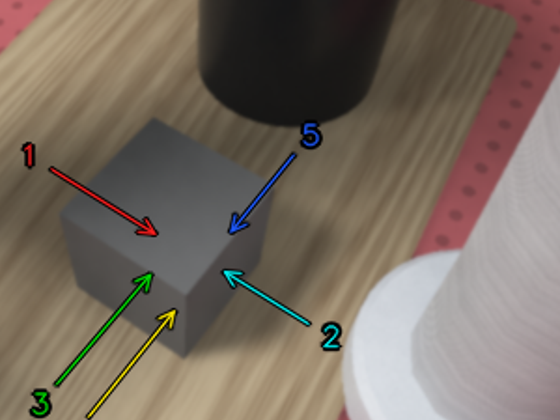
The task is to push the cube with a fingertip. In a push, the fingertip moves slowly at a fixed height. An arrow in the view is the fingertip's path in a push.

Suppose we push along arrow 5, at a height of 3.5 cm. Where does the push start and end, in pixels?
From [293, 155] to [231, 231]

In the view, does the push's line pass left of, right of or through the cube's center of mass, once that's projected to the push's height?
Right of it

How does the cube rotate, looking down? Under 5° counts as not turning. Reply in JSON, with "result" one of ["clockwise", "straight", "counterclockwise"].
{"result": "clockwise"}
